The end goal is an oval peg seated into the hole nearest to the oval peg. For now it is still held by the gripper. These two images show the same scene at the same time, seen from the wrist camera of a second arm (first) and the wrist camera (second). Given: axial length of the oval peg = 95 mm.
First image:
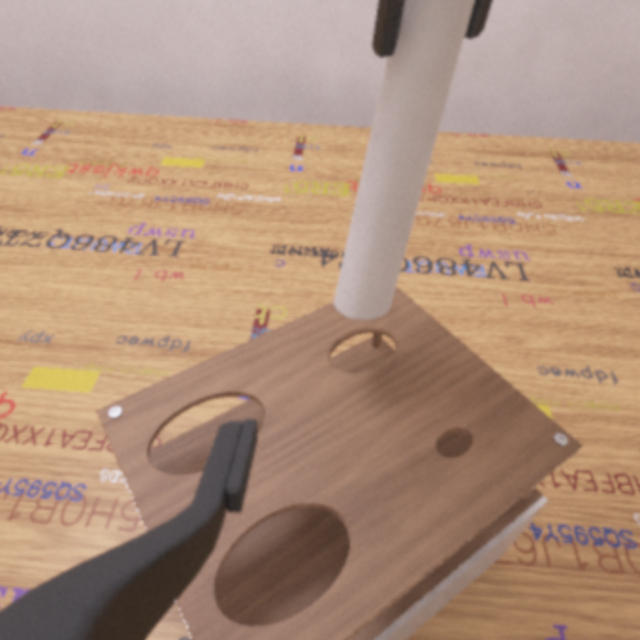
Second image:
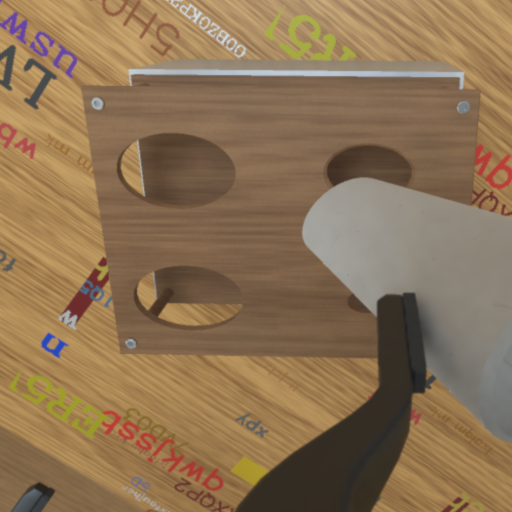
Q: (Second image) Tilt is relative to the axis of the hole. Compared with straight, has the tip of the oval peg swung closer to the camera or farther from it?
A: farther
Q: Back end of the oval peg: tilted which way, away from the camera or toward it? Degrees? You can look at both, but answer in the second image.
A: Toward the camera, 12°
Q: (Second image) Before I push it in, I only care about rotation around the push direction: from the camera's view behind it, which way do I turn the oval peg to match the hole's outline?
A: Clockwise
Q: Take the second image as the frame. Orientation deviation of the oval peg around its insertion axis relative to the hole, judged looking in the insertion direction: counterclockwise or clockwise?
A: counterclockwise
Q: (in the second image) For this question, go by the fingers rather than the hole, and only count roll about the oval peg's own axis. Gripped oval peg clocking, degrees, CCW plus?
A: +33°
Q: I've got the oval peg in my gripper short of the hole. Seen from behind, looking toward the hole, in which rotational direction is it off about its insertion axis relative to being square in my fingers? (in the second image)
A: Counter-clockwise
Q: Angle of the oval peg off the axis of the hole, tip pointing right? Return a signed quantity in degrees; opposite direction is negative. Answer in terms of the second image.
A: -18
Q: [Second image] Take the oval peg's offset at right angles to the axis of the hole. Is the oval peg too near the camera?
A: No
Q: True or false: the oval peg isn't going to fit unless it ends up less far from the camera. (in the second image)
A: True
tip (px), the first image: (362, 305)
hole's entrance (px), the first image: (363, 348)
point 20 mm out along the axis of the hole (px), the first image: (368, 313)
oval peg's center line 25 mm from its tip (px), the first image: (379, 235)
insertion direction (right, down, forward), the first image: [-0.03, 0.71, 0.71]
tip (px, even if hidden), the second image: (345, 215)
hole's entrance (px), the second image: (369, 174)
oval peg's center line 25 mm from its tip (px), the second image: (374, 231)
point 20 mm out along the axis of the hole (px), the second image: (369, 192)
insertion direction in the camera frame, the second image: [0.02, -0.30, 0.96]
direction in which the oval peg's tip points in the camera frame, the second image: [-0.30, -0.10, 0.95]
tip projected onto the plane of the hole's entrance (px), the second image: (348, 183)
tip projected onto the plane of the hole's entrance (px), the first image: (355, 362)
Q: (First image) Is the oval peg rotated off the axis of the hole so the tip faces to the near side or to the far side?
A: near side
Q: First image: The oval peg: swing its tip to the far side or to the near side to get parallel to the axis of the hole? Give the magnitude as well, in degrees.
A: 21 degrees to the far side
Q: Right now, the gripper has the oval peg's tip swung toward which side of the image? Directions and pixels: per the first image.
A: Left
